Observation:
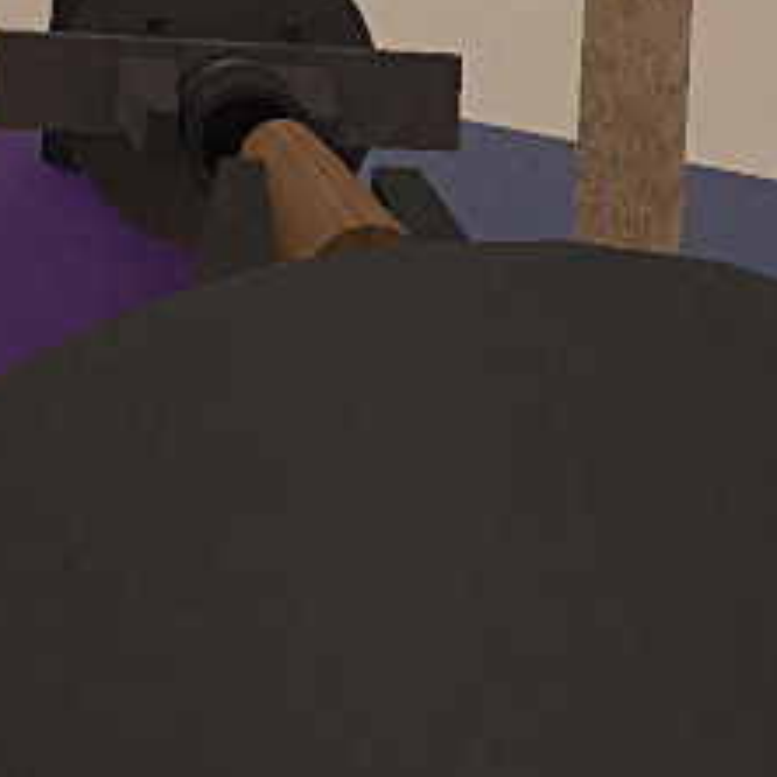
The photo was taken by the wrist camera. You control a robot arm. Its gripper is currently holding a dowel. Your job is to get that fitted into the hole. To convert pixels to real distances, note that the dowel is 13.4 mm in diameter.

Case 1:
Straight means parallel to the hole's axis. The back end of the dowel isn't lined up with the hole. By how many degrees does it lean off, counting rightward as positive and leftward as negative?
+2°

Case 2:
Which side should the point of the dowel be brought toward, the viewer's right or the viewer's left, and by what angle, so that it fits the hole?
The viewer's right, 2°
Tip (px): (281, 162)
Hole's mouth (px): (250, 147)
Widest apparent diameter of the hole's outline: 101 px
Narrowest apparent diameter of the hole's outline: 98 px
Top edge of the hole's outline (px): (249, 97)
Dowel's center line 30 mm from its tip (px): (325, 227)
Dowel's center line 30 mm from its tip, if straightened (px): (316, 224)
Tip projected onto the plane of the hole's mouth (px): (276, 152)
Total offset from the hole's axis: 4 mm
